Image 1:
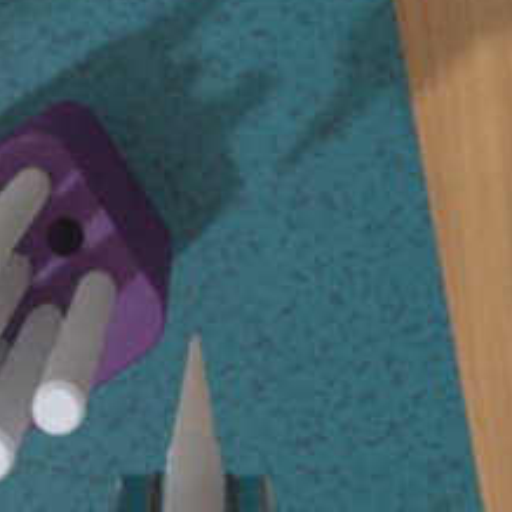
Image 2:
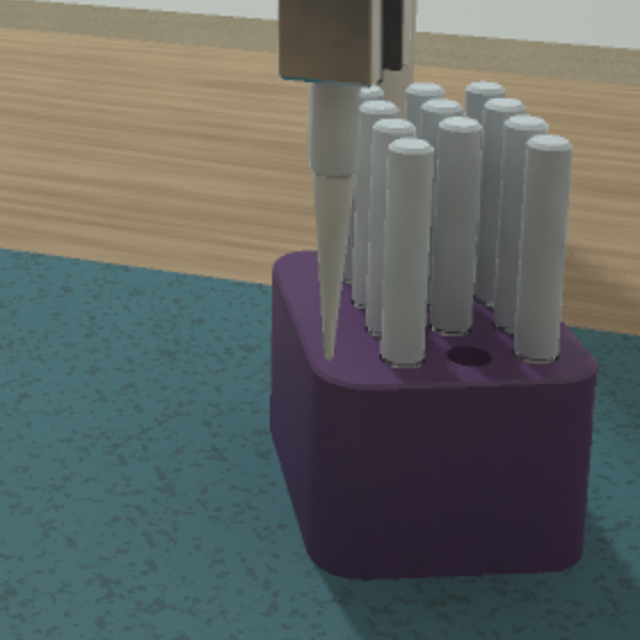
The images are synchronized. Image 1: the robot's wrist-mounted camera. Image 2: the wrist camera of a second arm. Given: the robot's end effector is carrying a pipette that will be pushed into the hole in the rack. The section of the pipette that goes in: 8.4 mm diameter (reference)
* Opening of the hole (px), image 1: (65, 237)
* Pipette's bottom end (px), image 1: (195, 338)
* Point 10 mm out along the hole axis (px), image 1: (56, 253)
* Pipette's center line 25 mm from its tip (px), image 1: (194, 403)
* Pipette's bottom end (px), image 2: (328, 357)
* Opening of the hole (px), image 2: (469, 356)
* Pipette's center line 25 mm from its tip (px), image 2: (331, 242)
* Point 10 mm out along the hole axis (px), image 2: (471, 313)
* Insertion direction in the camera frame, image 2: [0.01, 0.97, 0.23]
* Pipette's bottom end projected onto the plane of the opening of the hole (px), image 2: (327, 397)
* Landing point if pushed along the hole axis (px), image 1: (195, 320)

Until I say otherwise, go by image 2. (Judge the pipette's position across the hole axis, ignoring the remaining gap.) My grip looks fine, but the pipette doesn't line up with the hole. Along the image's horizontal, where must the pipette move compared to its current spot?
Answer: To the right of it.

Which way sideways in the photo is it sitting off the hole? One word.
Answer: left

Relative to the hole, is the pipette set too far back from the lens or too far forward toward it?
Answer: Too far forward toward the lens, 24.4 mm.

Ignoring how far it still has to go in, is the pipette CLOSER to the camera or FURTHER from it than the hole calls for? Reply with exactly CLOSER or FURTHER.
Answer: CLOSER
